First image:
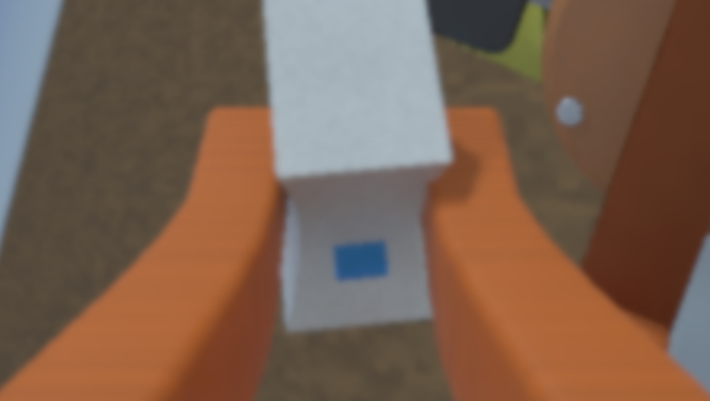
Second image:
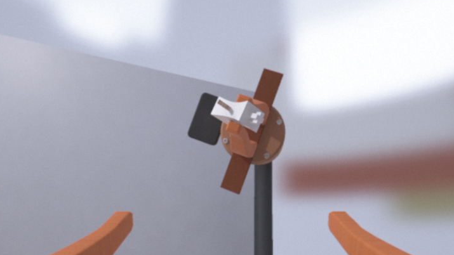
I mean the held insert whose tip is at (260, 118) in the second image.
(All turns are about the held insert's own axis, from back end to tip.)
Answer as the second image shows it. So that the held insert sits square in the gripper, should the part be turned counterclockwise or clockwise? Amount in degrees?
counterclockwise, 6°
